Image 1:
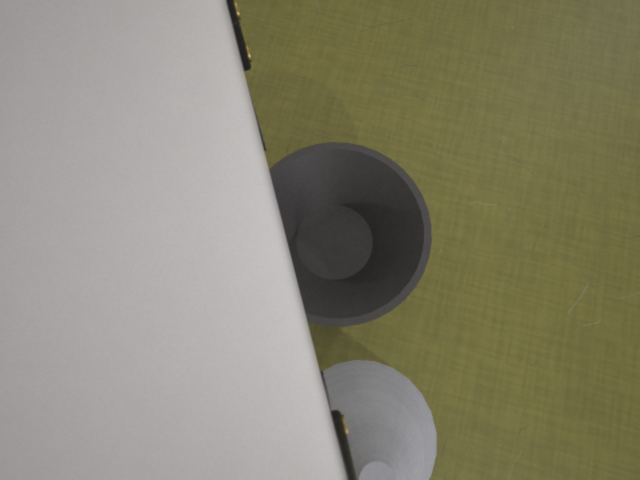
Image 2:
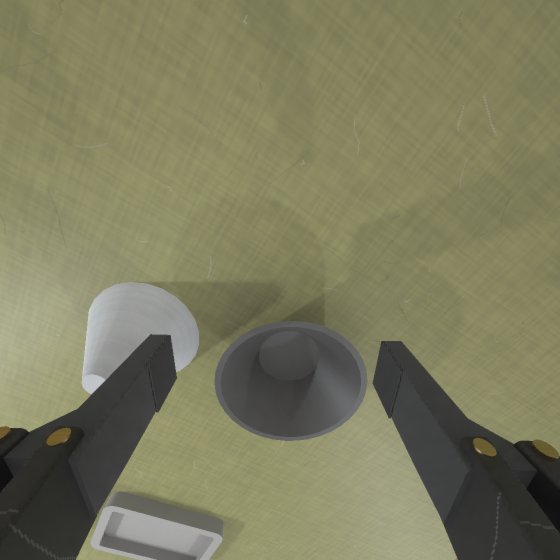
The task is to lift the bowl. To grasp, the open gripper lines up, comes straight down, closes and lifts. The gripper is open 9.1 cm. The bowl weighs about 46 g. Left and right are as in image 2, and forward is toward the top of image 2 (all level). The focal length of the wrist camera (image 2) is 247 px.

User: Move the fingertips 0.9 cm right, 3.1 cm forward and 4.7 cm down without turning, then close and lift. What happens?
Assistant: The fingers miss it, and close on air.

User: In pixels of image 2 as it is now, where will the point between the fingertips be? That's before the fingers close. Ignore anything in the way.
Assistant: (292, 262)

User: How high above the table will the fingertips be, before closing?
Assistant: 0.2 cm
